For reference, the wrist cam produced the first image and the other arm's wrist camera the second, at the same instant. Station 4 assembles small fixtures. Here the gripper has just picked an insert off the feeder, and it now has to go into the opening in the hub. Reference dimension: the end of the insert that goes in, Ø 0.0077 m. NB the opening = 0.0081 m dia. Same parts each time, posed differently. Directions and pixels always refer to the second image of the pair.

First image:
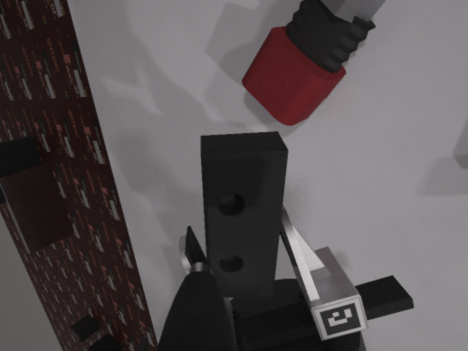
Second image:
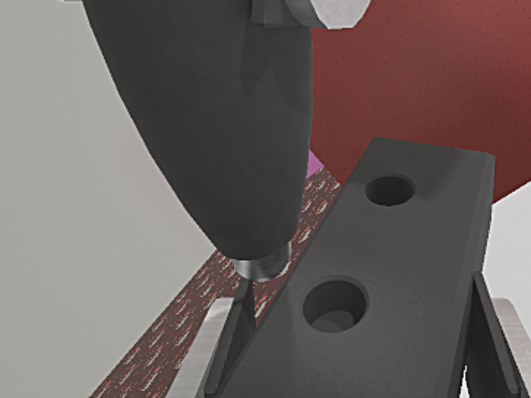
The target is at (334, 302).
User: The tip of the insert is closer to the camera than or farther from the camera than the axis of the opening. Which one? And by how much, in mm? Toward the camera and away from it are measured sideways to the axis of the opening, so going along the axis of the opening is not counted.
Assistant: farther, 6.3 mm
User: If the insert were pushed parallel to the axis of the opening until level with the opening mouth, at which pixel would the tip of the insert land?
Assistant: (266, 277)
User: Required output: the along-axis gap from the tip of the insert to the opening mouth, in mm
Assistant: 2.5 mm

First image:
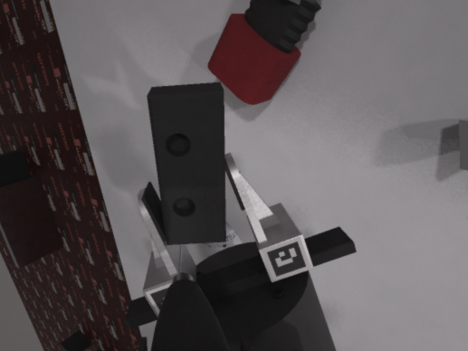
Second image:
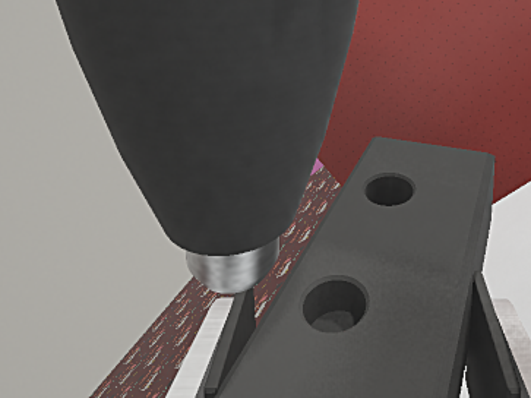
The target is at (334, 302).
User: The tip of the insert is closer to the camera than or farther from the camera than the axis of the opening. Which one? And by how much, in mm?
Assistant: closer, 12.9 mm
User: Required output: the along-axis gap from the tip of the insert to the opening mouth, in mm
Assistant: 20.7 mm

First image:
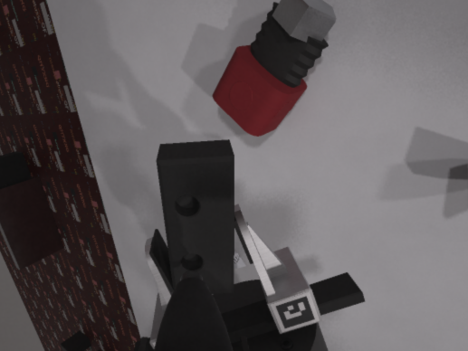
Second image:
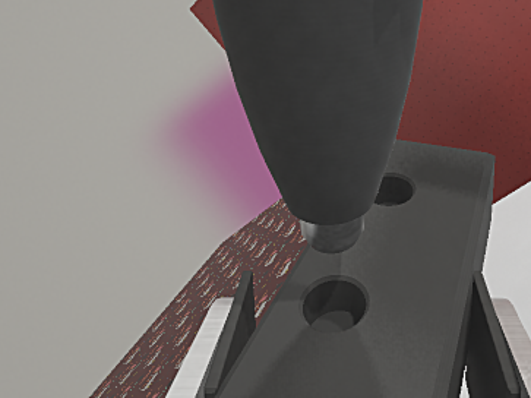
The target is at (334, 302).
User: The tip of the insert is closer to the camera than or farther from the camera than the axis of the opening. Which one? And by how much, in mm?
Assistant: farther, 1.6 mm
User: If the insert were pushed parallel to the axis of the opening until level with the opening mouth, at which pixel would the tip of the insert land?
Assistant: (337, 292)
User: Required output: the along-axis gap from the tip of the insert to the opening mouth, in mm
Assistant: 9.2 mm

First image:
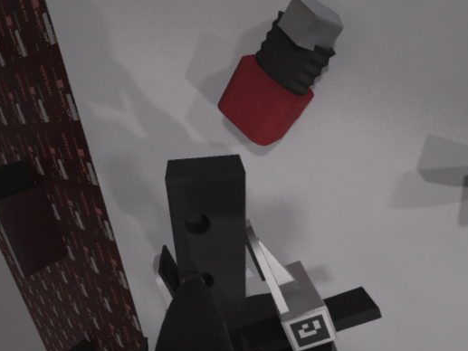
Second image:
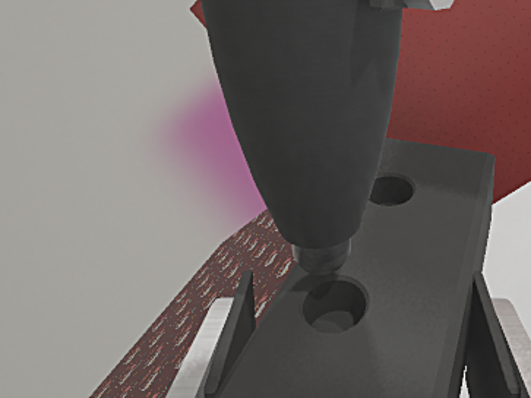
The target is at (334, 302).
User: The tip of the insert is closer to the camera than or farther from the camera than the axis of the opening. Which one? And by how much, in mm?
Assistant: farther, 4.6 mm
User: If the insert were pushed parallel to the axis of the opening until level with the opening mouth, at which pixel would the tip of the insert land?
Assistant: (324, 275)
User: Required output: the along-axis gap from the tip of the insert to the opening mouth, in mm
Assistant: 3.1 mm
